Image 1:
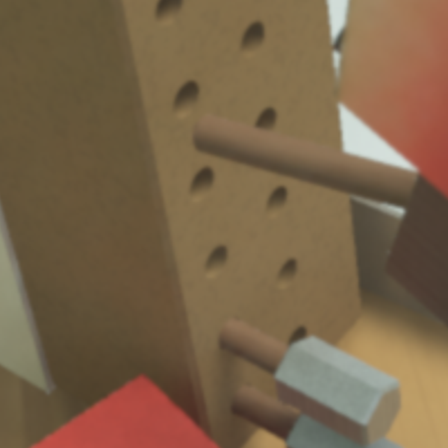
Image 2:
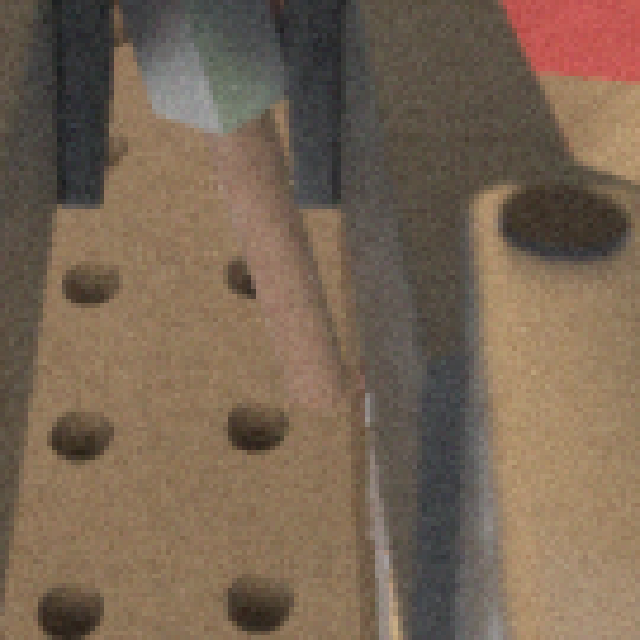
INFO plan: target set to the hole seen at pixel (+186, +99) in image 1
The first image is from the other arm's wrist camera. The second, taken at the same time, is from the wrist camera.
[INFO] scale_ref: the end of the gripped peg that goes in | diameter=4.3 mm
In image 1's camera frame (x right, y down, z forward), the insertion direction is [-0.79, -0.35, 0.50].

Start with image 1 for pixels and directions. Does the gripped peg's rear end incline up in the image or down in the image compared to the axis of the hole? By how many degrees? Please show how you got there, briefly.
Leading end at [202, 132]
20 mm back along its center line: [353, 174]
If it were straight, that would be at [344, 198]
The difference has a component of 25.3 px up in the image
At about 9.3 px/mm, that's 25.3 / 9.3 = 2.7 mm
Its rear end leans asin(2.7 / 20) = 8° that way, so its leading end points down in the image
Answer: 8° up
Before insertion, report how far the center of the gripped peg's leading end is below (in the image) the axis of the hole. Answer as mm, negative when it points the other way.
2.8
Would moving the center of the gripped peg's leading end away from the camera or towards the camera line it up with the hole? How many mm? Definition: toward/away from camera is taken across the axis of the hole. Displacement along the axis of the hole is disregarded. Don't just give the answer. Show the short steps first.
Image 1: leading end at [202, 132], hole at [186, 99]
Image 2: leading end at [318, 383], hole at [256, 426]
Let g be the gap along the axis, d the offset away from image 1's camera, and s the offset downward in image 1
s ≈ 2.8 mm
In image 1 it looks 3.2 mm out along the axis: 0.83 g + 0.55 d = 3.2
In image 2 it looks 4.6 mm across the axis (right is positive): -0.54 d + 0.84 s = 4.6
Solving: g = 6.6 mm, d = -4.2 mm
Answer: 4.2 mm away
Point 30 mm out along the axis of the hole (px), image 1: [396, 193]
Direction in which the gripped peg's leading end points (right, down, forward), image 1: [-0.84, -0.23, 0.49]
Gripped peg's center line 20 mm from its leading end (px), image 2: [265, 211]
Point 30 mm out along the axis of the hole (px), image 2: [218, 136]
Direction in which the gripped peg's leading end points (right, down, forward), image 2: [0.20, 0.72, 0.67]
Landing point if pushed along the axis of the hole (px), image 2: [324, 442]
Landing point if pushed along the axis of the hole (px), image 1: [157, 112]
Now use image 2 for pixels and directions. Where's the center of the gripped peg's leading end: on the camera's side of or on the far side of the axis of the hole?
Camera's side
